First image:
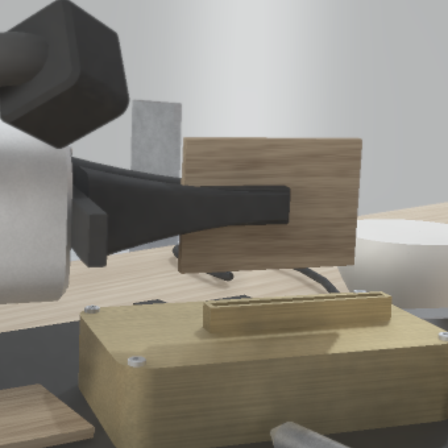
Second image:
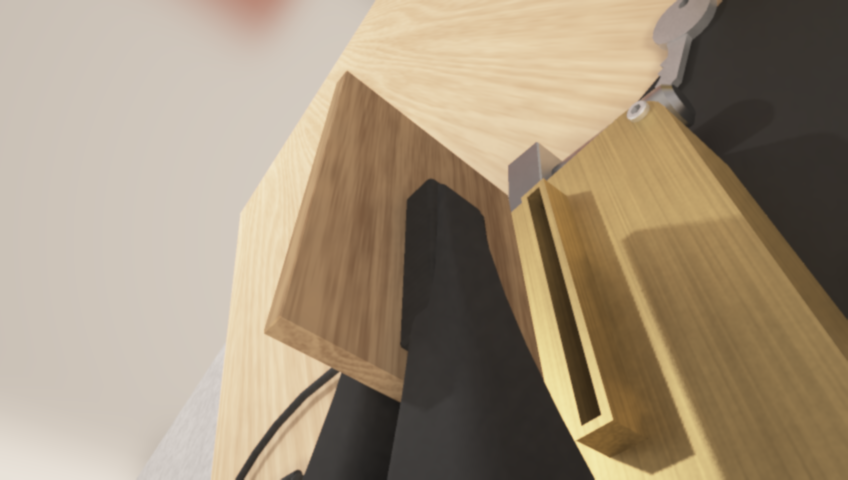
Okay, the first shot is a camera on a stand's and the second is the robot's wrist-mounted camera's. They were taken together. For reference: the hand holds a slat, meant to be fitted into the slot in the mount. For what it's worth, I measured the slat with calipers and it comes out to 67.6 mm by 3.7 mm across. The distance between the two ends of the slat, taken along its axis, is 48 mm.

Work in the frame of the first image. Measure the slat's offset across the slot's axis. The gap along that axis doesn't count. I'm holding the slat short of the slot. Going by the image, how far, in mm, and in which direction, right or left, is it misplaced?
11.9 mm, left
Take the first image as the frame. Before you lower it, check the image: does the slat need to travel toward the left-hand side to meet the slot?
No
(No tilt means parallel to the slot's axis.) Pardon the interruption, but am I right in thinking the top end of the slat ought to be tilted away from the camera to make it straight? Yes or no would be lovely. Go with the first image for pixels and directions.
Yes
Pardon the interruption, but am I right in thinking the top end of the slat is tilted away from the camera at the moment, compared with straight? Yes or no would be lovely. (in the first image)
No
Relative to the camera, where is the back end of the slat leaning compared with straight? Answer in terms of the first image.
Toward the camera
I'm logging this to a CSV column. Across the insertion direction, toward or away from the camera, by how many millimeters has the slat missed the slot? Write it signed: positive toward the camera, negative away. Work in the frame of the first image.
4.2
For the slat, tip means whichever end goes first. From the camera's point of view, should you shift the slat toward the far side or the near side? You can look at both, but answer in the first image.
The far side
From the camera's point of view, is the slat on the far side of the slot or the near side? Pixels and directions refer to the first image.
The near side
